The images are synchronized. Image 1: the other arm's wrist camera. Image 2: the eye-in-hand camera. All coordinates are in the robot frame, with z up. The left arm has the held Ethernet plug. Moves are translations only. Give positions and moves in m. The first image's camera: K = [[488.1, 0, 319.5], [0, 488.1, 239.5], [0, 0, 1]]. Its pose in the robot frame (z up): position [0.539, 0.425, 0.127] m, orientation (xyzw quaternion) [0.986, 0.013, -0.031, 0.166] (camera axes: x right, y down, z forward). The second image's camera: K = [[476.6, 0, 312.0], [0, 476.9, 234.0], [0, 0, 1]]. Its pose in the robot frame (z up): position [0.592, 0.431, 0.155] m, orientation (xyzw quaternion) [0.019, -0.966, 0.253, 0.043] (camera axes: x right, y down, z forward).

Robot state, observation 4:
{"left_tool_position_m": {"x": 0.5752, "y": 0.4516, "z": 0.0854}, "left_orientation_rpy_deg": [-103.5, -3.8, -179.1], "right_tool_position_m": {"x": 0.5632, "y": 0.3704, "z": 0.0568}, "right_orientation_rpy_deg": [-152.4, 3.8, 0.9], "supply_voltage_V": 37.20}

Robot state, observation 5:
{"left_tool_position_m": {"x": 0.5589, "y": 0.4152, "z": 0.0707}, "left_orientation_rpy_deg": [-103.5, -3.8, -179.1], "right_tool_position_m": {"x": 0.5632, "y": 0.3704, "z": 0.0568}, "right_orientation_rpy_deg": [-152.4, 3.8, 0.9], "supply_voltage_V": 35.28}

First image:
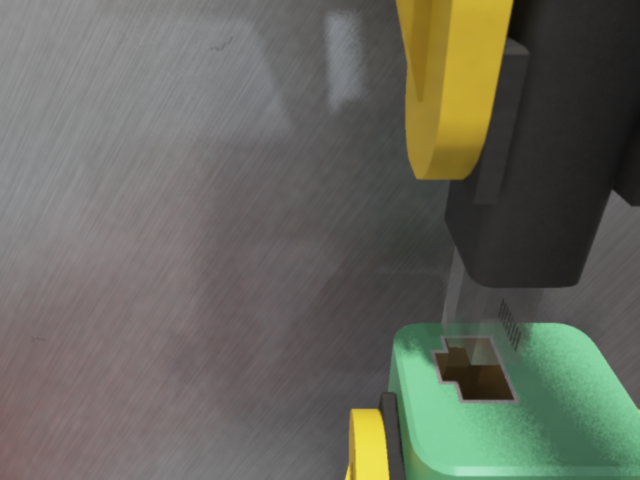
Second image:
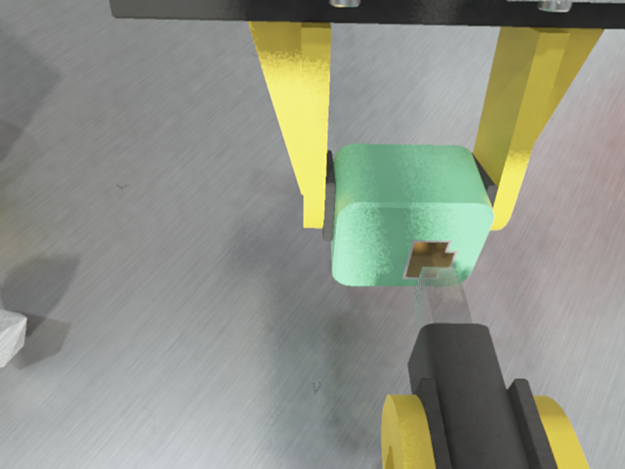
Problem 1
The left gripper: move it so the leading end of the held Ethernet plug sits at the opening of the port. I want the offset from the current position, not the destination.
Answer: {"x": 0.0002, "y": -0.0061, "z": -0.0014}
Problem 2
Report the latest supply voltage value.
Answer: 35.28 V
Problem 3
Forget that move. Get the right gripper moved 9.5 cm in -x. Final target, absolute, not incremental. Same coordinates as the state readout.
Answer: {"x": 0.4682, "y": 0.3704, "z": 0.0568}
